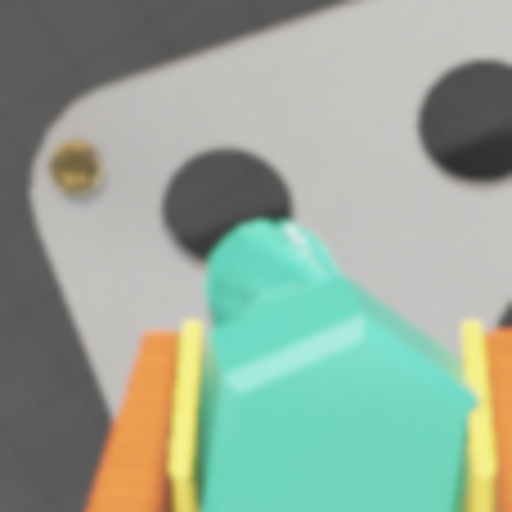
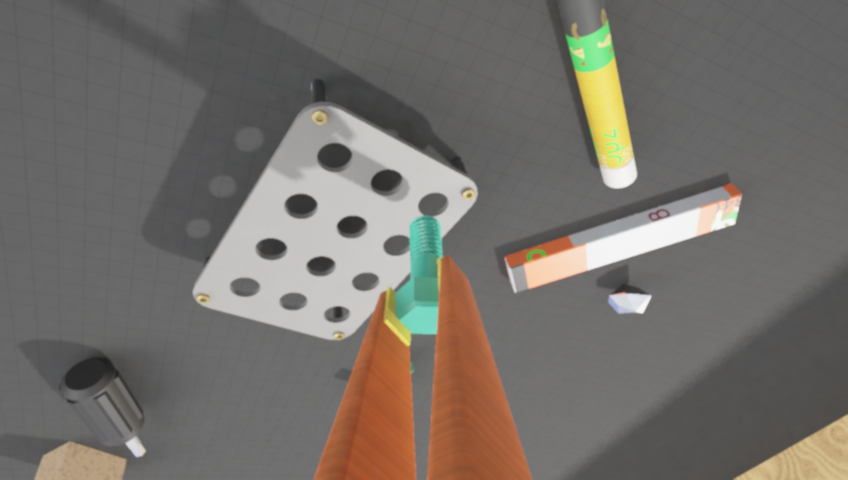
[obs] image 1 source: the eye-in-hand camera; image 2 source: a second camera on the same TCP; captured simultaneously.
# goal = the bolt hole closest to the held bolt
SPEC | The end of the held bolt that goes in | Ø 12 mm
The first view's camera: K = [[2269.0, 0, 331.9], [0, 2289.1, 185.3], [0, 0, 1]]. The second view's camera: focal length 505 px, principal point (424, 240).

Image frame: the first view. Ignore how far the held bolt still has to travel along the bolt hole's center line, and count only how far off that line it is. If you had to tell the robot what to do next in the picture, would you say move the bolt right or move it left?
I'd say move it left.

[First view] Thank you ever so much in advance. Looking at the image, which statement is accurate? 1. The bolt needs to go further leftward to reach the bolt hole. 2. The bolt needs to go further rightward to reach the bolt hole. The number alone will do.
1

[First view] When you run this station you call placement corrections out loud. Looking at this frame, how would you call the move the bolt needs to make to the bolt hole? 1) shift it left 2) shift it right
1

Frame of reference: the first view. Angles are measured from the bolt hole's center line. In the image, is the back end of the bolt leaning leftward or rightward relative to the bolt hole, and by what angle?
Rightward, 10°

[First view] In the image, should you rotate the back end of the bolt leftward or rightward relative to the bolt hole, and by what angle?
Leftward, 10°

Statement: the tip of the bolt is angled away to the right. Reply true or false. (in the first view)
false

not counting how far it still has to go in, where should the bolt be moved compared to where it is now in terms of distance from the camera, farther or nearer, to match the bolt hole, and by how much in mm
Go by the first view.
nearer, 2 mm

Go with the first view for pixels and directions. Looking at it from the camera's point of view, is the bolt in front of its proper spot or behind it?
behind
